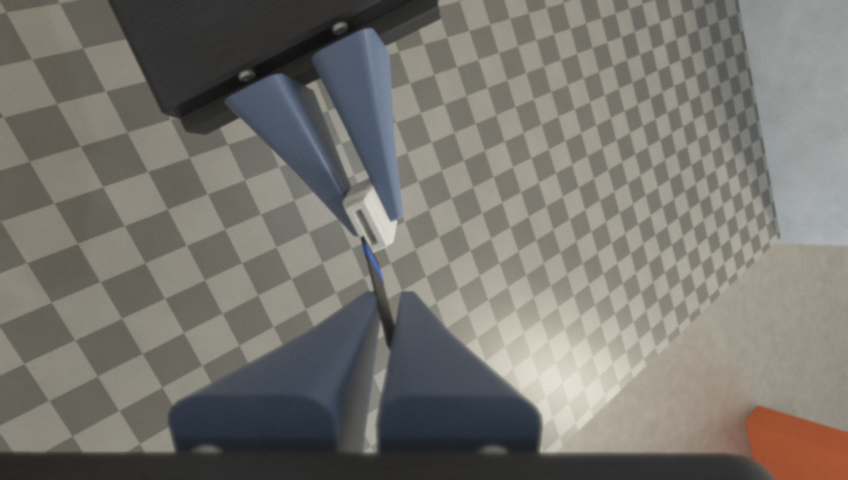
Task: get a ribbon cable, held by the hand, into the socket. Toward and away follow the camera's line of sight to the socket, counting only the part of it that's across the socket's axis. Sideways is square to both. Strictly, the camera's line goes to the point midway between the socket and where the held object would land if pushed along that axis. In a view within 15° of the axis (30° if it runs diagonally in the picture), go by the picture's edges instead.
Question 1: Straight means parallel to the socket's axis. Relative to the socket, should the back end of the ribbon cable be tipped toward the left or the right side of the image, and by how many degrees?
Toward the left side, 17 degrees

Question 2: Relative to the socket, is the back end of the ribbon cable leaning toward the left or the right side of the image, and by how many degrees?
Toward the right side, 17 degrees

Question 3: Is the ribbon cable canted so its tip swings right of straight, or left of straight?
Left

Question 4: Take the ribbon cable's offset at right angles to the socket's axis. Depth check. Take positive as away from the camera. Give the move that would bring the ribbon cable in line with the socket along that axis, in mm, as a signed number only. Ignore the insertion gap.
-2

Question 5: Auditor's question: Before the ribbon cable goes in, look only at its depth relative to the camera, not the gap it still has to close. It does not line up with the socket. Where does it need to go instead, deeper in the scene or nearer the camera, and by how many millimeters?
Nearer the camera, 2 mm

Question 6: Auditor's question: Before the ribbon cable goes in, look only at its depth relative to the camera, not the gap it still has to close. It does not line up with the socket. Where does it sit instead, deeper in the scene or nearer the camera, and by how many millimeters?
Deeper in the scene, 2 mm

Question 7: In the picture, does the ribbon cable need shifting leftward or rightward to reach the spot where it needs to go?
It needs shifting leftward.

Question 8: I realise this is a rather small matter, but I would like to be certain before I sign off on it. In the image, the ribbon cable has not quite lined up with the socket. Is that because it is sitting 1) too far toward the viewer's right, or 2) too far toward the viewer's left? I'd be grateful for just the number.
1

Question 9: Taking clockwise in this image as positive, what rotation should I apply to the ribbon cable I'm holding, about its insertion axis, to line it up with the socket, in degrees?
-3°

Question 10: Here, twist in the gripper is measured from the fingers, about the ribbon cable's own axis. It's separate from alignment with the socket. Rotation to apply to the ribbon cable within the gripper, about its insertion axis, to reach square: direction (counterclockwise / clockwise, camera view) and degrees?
clockwise, 19°

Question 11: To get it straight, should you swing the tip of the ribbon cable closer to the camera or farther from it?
farther

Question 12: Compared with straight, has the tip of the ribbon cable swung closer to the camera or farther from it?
closer

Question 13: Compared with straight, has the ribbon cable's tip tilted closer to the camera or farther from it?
Closer to the camera.
